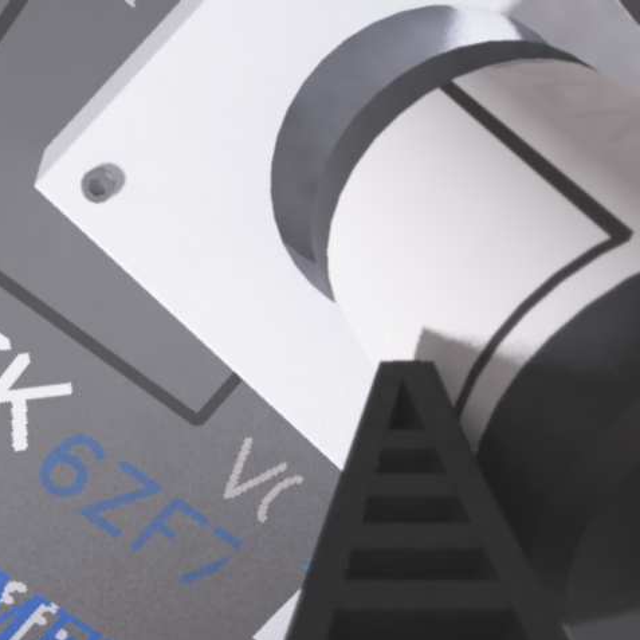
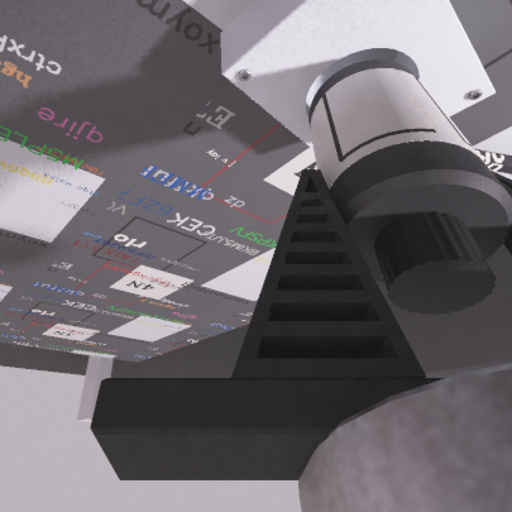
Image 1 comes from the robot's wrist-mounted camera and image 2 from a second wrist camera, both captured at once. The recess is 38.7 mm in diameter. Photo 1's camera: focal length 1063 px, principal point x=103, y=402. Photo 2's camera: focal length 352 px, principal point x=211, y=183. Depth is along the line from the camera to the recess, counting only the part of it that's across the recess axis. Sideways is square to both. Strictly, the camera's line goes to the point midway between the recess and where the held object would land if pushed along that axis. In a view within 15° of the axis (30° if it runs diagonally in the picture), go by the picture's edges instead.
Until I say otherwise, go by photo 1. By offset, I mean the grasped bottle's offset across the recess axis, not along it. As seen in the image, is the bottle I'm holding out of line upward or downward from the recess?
downward

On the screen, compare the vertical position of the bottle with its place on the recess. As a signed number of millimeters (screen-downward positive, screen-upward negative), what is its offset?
+1.0 mm

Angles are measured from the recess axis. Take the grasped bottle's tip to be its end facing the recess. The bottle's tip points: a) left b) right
a

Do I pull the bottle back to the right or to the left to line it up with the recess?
left

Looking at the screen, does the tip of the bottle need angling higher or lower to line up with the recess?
Lower

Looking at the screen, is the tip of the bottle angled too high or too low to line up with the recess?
Too high

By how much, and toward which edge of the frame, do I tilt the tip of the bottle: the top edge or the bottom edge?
12° toward the bottom edge
